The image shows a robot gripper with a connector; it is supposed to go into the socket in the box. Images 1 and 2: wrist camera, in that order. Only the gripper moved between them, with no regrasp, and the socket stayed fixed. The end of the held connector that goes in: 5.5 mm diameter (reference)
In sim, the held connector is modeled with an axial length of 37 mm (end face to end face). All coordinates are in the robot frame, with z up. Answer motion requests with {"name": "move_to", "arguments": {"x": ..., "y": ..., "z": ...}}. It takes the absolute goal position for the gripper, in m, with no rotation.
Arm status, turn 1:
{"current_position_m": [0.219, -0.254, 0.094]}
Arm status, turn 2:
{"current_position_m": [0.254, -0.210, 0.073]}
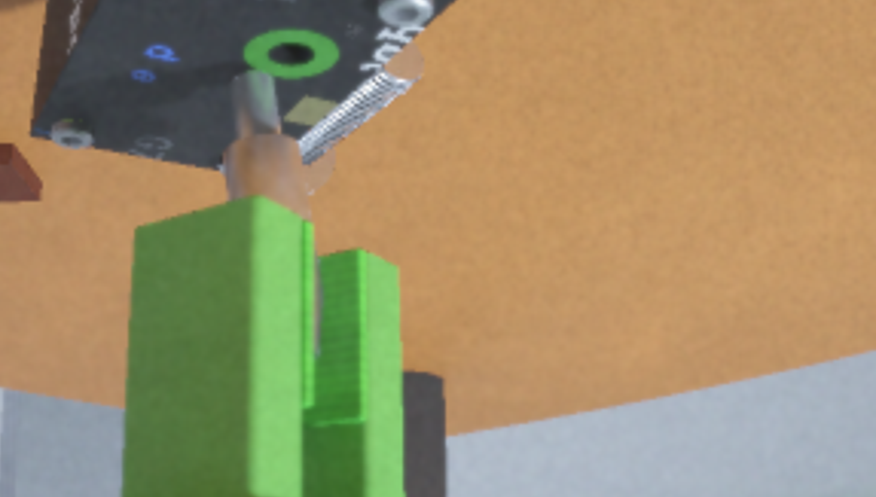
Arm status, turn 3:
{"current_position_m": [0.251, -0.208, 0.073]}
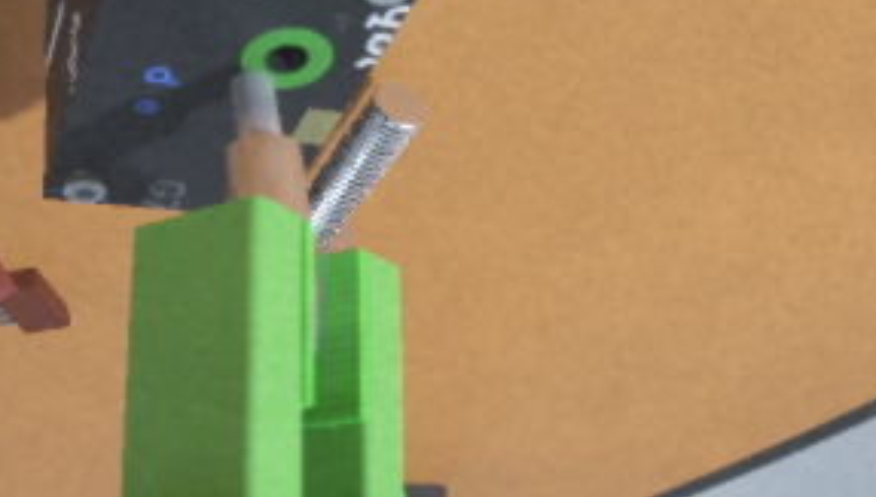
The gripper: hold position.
{"name": "move_to", "arguments": {"x": 0.251, "y": -0.208, "z": 0.073}}
